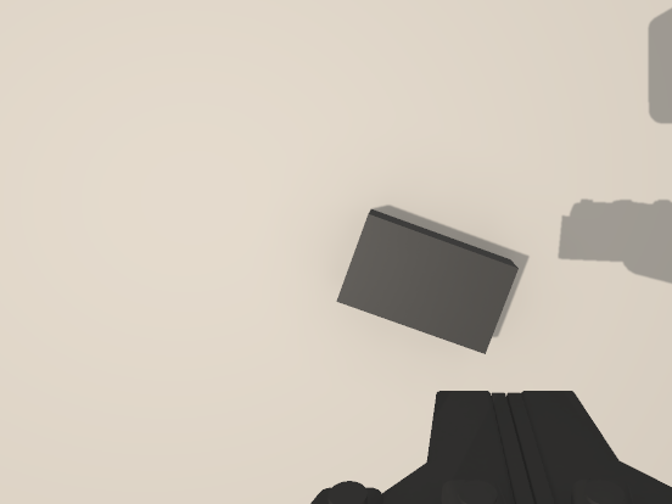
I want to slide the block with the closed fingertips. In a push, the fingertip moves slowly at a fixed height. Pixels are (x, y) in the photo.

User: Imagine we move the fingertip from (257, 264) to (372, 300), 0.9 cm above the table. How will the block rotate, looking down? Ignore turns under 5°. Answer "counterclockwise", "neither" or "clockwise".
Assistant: counterclockwise
